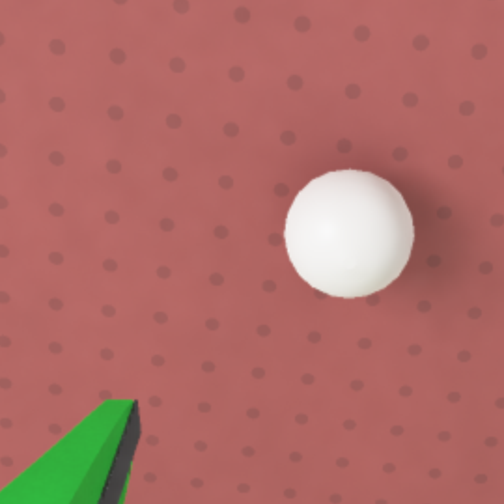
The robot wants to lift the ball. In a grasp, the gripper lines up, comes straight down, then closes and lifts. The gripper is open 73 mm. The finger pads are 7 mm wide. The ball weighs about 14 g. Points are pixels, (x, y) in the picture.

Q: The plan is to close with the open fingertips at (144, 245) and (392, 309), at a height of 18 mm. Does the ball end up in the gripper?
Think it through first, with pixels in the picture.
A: Way in: clear.
The fingers overlap it by 7 mm from their tips.
They only catch its edge, so the first finger pushes it aside.
Answer: No
